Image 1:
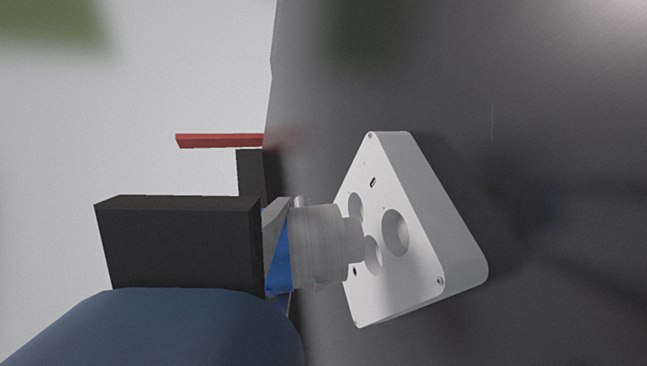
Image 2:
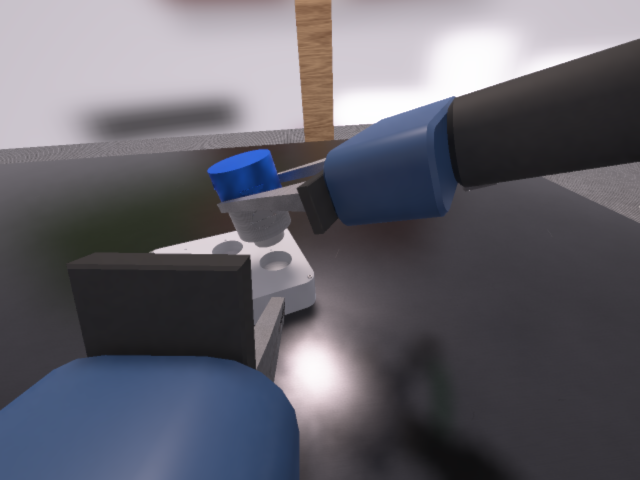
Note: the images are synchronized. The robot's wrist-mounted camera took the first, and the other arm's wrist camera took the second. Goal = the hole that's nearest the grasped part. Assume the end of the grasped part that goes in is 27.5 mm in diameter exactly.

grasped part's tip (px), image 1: (358, 238)
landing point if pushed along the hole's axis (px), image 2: (273, 260)
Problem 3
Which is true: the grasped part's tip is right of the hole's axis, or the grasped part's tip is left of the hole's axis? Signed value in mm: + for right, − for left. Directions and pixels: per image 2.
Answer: -2.0
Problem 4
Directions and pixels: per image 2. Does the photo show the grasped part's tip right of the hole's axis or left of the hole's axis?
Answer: left
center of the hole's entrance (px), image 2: (275, 260)
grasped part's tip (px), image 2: (269, 239)
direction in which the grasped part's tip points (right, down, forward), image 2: [0.23, 0.83, 0.51]
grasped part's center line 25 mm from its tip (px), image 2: (260, 214)
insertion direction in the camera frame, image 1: [0.94, -0.07, 0.32]
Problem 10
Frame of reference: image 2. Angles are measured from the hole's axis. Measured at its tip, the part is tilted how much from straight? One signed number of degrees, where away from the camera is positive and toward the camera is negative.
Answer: -4°
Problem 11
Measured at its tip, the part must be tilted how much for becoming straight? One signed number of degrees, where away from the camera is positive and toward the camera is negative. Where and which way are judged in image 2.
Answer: +4°
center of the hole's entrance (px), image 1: (394, 232)
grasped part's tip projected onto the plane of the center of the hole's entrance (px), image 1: (392, 233)
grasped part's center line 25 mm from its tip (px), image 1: (318, 243)
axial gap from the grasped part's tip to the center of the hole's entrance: 23.9 mm
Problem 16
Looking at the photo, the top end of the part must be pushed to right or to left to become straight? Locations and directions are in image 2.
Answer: right
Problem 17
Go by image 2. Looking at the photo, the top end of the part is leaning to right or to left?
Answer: left
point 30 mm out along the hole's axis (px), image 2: (271, 232)
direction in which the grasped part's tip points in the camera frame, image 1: [0.99, -0.09, 0.14]
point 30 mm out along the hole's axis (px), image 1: (350, 239)
